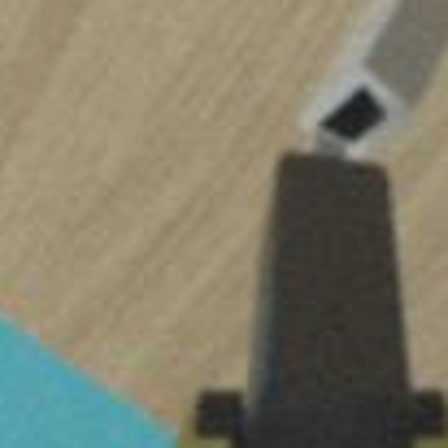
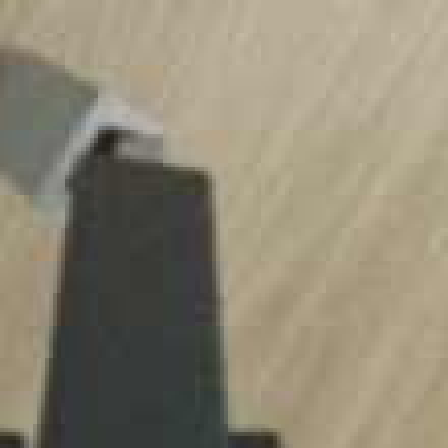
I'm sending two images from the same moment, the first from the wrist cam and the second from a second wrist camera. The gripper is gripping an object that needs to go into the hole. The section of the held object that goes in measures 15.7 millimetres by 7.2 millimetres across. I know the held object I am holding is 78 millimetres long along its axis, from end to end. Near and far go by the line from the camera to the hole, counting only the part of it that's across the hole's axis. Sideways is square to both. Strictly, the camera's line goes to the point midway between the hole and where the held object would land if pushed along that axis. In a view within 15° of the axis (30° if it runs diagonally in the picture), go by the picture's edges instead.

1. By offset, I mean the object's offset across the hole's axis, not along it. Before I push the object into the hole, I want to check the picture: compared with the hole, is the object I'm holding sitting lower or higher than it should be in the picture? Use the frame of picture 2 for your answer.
higher
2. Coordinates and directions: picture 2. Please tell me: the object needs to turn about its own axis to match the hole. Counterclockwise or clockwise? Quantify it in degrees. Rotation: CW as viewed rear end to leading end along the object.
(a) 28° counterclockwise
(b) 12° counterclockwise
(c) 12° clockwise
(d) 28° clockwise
d
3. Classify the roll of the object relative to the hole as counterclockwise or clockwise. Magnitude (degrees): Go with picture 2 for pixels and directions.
counterclockwise, 28°
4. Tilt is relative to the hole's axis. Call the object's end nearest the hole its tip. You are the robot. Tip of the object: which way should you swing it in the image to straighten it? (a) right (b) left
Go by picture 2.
b
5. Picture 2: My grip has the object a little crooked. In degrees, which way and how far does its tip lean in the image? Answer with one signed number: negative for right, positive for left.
-20°
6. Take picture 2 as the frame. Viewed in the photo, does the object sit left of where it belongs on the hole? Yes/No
No
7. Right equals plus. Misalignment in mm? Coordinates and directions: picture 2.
1.3 mm
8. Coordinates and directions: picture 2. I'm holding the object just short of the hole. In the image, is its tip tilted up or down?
Up
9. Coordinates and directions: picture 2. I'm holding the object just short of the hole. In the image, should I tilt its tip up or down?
Down
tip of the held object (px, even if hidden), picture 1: (323, 169)
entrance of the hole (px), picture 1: (354, 118)
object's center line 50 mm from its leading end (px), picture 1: (323, 333)
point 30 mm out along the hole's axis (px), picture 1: (295, 225)
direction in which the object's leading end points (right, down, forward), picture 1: [0.00, -0.38, 0.93]
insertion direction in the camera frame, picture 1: [0.36, -0.56, 0.74]
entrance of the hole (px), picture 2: (101, 167)
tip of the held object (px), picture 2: (135, 175)
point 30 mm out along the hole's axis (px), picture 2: (166, 213)
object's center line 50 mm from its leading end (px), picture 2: (126, 378)
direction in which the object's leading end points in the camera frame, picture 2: [0.00, -0.58, 0.82]
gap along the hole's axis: 13.6 mm
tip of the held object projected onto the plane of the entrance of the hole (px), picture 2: (108, 156)
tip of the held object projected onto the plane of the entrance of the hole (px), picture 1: (348, 123)
